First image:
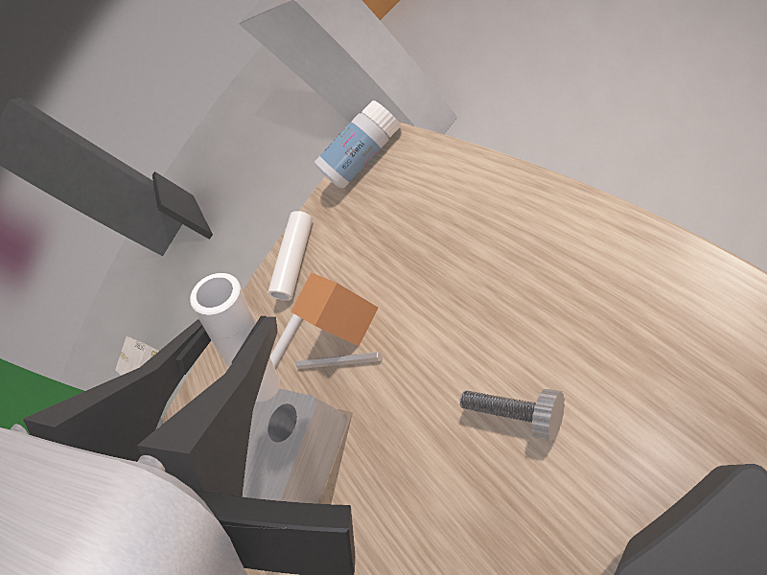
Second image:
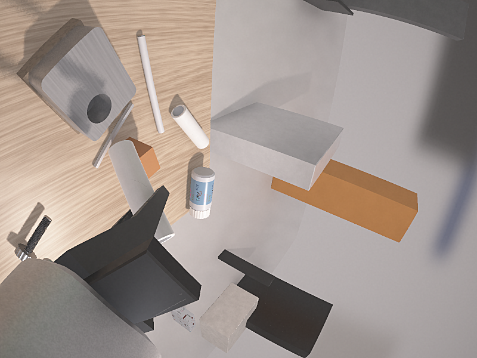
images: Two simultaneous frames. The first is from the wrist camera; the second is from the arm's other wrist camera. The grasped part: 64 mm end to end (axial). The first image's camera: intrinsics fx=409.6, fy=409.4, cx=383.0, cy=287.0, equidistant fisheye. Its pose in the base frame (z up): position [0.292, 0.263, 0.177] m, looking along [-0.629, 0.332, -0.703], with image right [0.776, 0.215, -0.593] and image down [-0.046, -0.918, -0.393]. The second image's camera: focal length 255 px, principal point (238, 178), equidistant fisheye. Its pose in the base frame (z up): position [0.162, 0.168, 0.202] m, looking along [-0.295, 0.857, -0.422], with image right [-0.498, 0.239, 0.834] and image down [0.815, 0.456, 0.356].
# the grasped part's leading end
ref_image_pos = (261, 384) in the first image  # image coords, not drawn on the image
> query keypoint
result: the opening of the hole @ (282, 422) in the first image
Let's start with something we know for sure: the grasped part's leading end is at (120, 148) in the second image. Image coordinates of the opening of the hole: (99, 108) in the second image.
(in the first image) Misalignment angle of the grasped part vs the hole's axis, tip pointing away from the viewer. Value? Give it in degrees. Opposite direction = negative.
30

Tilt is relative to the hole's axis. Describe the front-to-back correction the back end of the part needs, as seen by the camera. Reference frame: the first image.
Leaning away from the camera

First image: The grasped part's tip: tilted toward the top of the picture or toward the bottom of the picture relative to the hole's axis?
Down

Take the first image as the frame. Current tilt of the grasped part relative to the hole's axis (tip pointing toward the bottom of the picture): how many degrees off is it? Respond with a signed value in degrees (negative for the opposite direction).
15

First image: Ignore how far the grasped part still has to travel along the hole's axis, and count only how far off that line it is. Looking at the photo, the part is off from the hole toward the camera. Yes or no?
Yes

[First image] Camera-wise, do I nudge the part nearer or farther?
farther

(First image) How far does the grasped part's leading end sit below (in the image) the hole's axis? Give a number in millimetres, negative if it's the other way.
-12

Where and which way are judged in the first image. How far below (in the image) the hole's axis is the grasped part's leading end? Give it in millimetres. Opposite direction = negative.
-12
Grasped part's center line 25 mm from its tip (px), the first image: (245, 355)
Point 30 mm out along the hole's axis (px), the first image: (237, 400)
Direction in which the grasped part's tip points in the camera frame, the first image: [0.00, 0.65, 0.76]
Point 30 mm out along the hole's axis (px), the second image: (126, 121)
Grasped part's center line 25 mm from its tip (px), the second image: (134, 182)
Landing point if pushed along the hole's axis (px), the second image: (94, 132)
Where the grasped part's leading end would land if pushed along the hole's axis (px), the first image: (306, 408)
